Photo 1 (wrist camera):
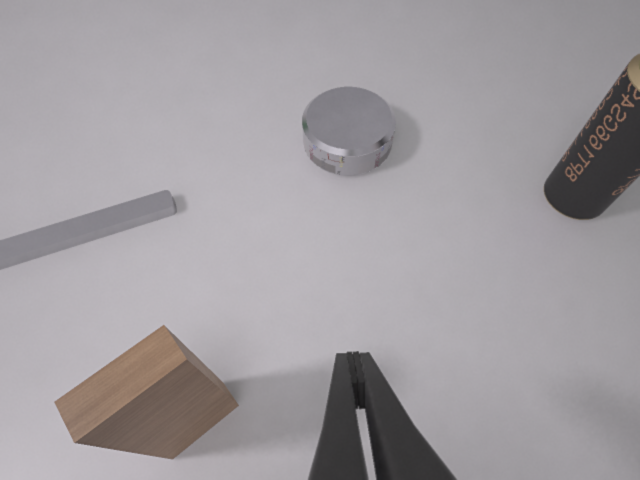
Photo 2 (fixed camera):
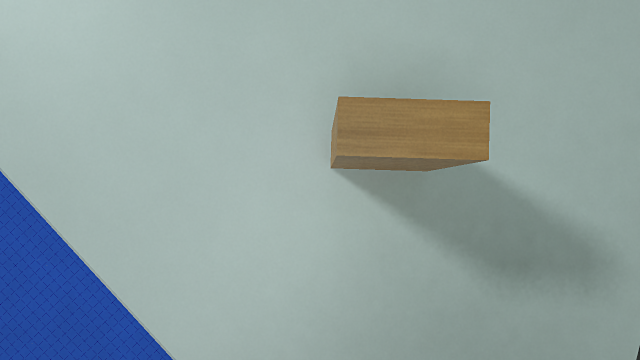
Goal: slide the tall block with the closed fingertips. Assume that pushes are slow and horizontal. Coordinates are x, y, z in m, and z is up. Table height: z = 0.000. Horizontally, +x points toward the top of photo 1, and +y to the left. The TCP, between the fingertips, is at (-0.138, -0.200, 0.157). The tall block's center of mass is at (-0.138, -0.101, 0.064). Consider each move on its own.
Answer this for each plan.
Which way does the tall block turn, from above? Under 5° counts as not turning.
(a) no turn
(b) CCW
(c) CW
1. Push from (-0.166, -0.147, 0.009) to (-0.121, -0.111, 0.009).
b
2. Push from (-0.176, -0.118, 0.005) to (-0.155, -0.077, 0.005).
c
